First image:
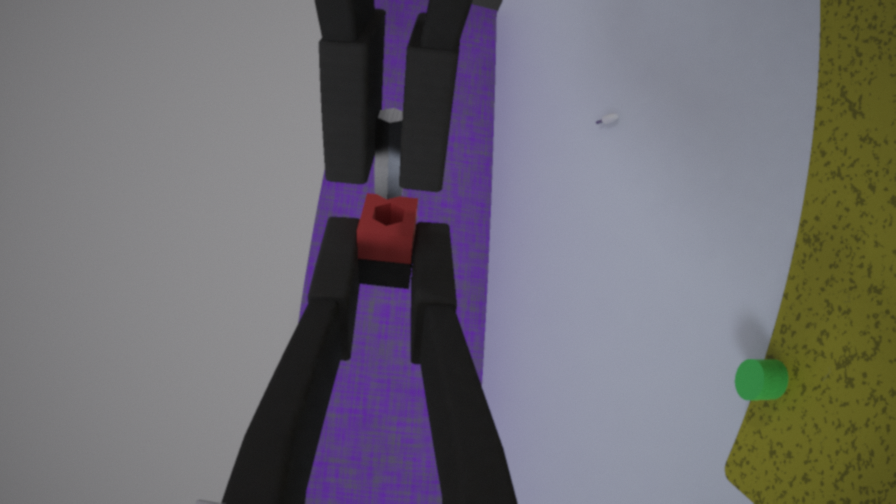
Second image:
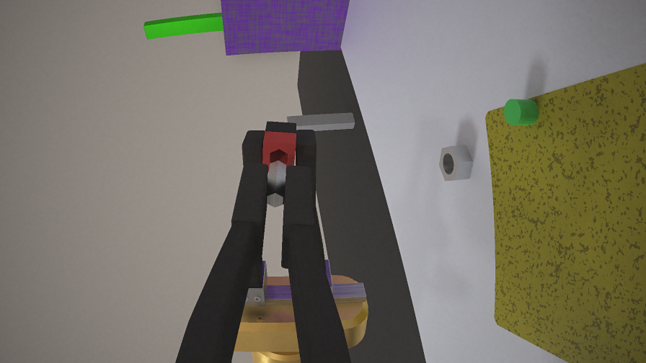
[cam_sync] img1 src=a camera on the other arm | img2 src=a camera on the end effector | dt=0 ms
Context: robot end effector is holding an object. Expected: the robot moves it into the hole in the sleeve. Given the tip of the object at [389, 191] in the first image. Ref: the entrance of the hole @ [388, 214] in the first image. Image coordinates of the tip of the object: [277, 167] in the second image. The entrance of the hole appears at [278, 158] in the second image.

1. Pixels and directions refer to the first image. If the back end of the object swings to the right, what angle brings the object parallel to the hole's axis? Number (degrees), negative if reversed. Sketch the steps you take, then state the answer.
Leading end at [389, 191]
20 mm back along its center line: [391, 130]
If it were straight, that would be at [391, 130]
The difference has a component of 0.0 px to the left
At about 3.9 px/mm, that's 0.0 / 3.9 = 0.0 mm
Its back end leans asin(0.0 / 20) = 0° that way
Answer: 0

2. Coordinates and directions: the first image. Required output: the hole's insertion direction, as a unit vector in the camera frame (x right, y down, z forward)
[-0.10, 0.69, 0.71]

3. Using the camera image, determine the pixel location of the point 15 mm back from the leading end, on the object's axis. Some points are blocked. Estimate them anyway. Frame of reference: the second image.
[276, 186]

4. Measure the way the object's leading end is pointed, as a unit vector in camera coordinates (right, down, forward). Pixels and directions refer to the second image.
[-0.06, -0.58, 0.81]

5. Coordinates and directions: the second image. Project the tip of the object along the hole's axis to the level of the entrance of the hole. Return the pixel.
[278, 158]

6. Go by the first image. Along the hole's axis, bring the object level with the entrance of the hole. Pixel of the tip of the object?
[388, 214]
